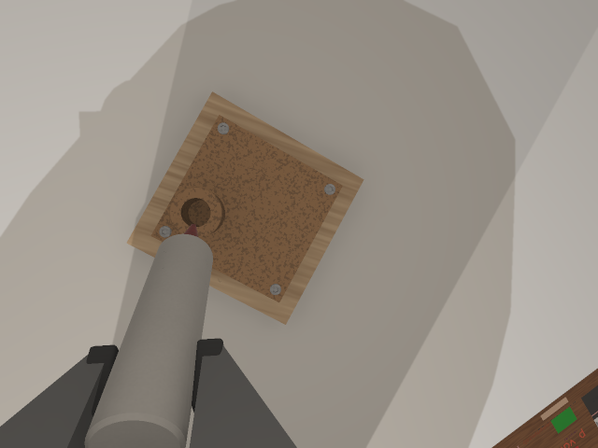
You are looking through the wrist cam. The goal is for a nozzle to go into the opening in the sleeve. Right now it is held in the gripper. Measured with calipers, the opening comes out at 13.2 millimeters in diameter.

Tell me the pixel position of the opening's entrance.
(195, 212)
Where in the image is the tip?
(193, 226)
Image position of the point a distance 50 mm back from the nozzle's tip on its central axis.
(174, 298)
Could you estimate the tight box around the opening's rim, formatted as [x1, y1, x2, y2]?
[180, 198, 210, 226]
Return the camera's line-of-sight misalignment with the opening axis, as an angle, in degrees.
6.7°
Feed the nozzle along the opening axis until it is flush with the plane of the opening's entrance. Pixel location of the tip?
(195, 225)
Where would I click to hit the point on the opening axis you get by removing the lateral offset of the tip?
(193, 212)
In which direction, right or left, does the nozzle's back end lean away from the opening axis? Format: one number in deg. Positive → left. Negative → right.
+0.6
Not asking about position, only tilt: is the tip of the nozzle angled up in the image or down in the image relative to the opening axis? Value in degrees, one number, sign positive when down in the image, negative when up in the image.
-26.4
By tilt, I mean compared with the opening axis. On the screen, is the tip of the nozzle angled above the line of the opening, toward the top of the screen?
Yes
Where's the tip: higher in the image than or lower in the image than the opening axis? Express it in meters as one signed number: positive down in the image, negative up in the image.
+0.0060
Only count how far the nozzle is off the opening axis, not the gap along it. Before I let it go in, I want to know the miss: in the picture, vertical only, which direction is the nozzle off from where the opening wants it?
Down
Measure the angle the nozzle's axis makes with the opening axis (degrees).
26.4°
